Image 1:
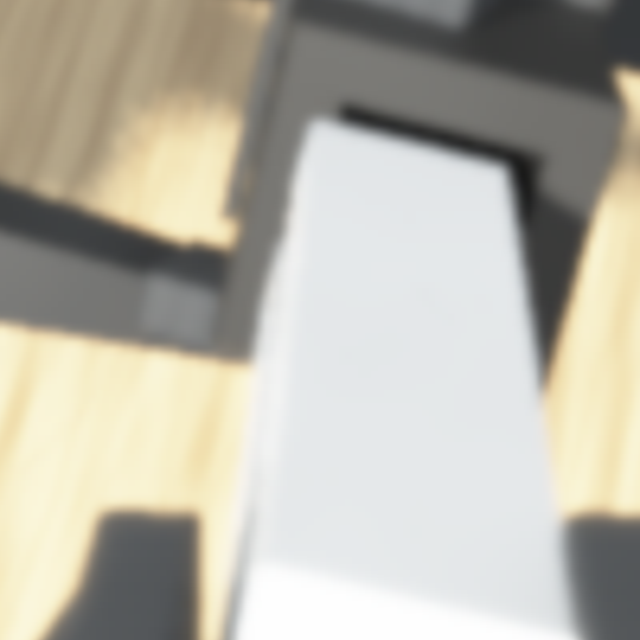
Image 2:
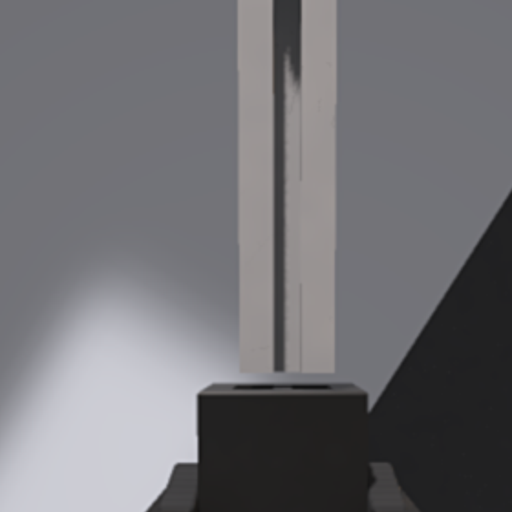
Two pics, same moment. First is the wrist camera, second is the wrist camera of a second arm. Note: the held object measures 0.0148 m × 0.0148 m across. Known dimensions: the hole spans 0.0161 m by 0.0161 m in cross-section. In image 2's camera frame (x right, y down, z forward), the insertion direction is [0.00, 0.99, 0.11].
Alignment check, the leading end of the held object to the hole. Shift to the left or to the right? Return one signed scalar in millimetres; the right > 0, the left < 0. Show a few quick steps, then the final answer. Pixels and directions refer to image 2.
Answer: Leading end at (286, 371), hole at (282, 386)
Gap along the axis ≈ 2.7 mm
Pushed straight in, it lands at (286, 387)
Its miss has a component of 4.2 px to the right
Scale that way ≈ 5.99 px/mm
Offset = 4.2 / 5.99 = 0.7 mm
Answer: -0.7

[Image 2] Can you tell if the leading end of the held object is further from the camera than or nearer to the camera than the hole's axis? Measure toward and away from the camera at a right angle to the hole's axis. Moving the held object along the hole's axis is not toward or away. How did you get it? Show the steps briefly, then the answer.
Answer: Image 2: leading end at (286, 371), hole at (282, 386)
Image 1: leading end at (383, 237), hole at (417, 228)
Let g be the gap along the axis, d the offset away from image 2's camera, and s the offset to the right in image 2
s ≈ 0.7 mm
In image 2 it looks 2.6 mm out along the axis: 1.0 g + 0.05 d = 2.6
In image 1 it looks -2.6 mm across the axis (right is positive): 0.96 d - 0.29 s = -2.6
Solving: g = 2.7 mm, d = -2.5 mm
Answer: Nearer

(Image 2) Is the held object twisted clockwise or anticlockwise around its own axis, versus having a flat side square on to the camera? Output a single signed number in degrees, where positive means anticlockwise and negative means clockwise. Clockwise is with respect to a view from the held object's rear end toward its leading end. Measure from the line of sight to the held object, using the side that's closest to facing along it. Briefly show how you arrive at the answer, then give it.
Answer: Across its leading end, its midline runs from (241, 371) to (331, 371)
Square to the camera, that would run from (241, 371) to (331, 371)
So it's rolled about 0°
Answer: 0

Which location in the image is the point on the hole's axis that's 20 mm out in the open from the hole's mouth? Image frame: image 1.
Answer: (420, 298)

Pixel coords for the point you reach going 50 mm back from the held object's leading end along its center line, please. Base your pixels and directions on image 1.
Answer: (382, 444)

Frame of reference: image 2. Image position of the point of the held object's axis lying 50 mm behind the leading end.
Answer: (286, 56)

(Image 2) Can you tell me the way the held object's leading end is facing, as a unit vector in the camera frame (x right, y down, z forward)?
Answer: [0.00, 0.99, 0.11]

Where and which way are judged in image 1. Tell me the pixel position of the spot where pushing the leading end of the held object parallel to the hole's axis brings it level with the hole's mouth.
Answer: (383, 228)
